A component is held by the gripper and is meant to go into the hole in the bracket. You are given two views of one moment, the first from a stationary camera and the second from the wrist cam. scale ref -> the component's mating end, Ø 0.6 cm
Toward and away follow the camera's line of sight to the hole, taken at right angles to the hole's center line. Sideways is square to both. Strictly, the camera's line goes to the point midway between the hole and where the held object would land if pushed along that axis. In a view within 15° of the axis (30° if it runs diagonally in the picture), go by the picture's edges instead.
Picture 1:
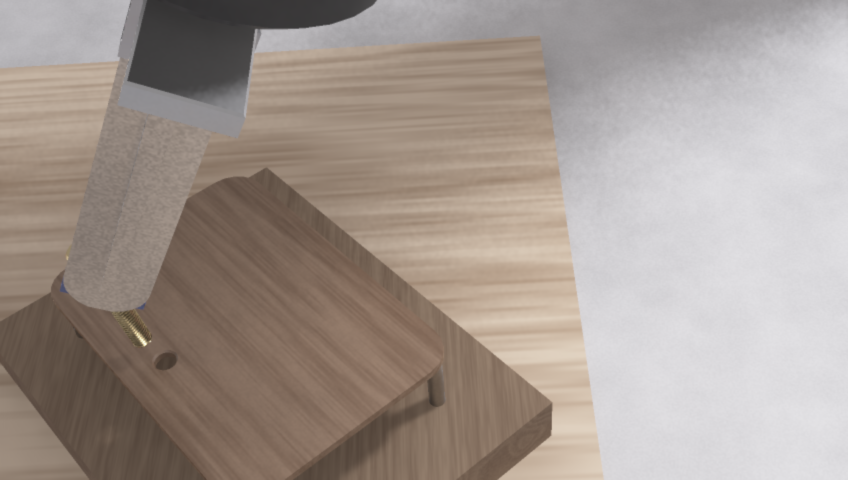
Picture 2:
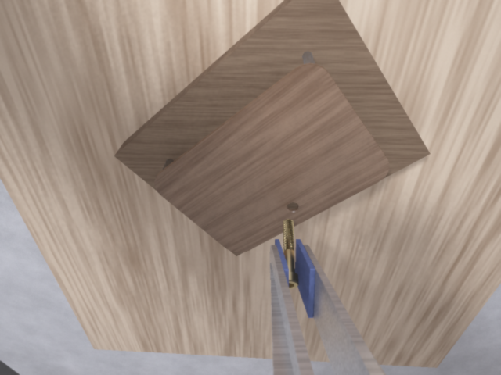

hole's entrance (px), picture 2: (292, 207)

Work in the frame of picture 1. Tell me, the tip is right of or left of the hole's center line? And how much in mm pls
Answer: left, 3.7 mm

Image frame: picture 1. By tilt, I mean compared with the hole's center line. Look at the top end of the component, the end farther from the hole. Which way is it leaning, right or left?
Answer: Left

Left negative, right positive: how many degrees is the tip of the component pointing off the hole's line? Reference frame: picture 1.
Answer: 9°
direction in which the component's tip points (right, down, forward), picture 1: [0.24, 0.69, 0.69]
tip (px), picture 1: (143, 340)
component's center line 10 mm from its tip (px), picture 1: (128, 318)
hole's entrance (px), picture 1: (164, 360)
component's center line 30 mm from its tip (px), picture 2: (289, 268)

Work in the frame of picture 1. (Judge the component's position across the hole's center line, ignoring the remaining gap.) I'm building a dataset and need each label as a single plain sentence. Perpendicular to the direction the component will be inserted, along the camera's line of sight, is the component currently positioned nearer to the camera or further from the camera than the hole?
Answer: It is positioned further from the camera.

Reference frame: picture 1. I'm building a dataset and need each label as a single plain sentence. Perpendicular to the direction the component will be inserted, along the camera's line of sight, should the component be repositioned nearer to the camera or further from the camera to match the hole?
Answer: It should be repositioned nearer to the camera.

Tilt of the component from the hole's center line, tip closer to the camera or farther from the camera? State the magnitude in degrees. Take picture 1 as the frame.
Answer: closer, 5°
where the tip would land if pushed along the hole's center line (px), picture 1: (148, 354)
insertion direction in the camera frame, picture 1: [0.06, 0.70, 0.71]
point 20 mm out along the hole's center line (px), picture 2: (294, 231)
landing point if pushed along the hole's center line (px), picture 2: (287, 213)
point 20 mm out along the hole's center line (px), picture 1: (148, 315)
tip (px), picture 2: (288, 221)
